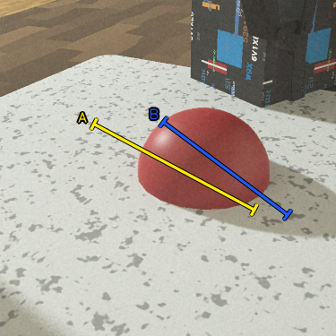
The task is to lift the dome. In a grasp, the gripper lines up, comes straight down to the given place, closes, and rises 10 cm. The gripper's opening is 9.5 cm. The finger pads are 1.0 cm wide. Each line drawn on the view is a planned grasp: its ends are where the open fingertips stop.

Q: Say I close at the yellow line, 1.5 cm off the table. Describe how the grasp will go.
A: A finger catches its edge, and pushes it aside.
